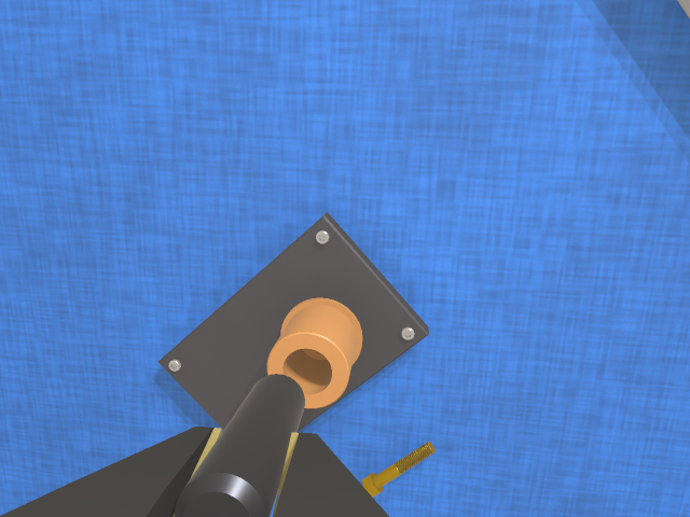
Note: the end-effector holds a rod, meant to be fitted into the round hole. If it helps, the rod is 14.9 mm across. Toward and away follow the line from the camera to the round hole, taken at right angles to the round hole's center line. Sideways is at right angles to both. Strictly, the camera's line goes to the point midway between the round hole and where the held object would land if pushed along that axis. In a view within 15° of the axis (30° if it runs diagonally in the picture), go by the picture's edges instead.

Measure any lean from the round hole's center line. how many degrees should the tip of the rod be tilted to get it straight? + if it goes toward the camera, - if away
+11°
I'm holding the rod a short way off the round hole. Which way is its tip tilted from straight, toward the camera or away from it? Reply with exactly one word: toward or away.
away
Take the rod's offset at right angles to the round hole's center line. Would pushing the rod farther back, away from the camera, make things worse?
No
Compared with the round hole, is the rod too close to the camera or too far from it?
Too close
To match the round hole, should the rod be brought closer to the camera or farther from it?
Farther
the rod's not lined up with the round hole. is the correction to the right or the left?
to the right
